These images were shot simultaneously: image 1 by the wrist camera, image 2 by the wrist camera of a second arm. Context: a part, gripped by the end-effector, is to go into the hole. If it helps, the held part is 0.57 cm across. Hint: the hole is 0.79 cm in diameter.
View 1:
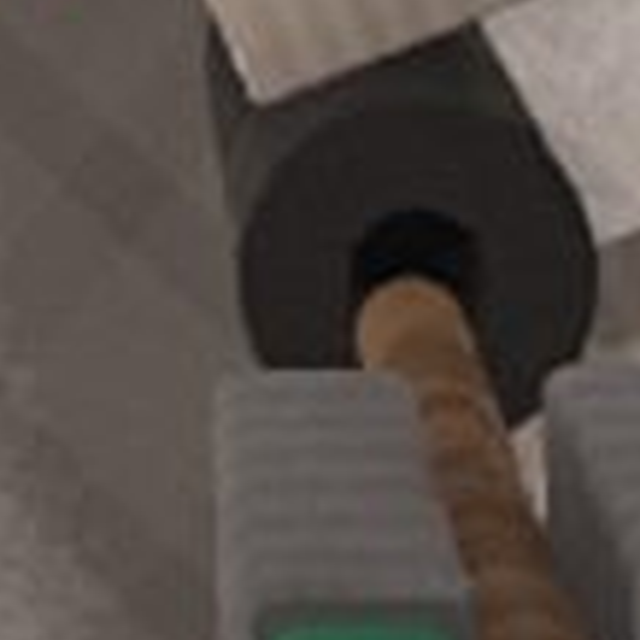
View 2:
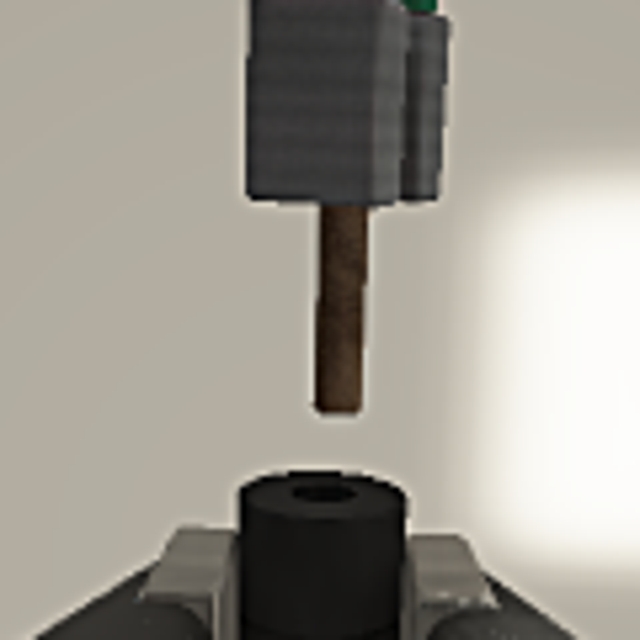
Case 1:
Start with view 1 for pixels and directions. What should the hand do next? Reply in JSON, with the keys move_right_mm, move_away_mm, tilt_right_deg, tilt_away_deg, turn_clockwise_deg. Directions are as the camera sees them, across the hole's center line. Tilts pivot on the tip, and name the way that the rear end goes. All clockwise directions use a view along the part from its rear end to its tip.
{"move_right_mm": 1.3, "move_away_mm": 1.3, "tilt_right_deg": 0, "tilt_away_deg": 0, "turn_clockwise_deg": 0}
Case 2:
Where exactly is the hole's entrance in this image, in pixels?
(418, 279)
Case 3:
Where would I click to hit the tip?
(410, 330)
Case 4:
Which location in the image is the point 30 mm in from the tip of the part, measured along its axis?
(500, 612)
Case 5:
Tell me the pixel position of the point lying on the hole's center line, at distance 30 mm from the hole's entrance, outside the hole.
(503, 522)
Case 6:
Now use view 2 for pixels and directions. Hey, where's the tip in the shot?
(337, 411)
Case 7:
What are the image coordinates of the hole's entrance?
(322, 492)
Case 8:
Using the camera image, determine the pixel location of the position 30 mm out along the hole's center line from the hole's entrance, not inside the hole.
(330, 236)
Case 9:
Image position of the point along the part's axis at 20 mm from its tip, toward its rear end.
(343, 238)
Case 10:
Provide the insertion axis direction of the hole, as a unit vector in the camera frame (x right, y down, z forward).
[-0.04, 0.94, 0.35]
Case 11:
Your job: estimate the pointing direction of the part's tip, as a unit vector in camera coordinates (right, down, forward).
[-0.04, 0.94, 0.35]
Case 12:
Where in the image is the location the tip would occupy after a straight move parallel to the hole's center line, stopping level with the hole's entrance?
(334, 490)
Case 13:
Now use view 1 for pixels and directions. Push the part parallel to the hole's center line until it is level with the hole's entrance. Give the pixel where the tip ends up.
(388, 264)
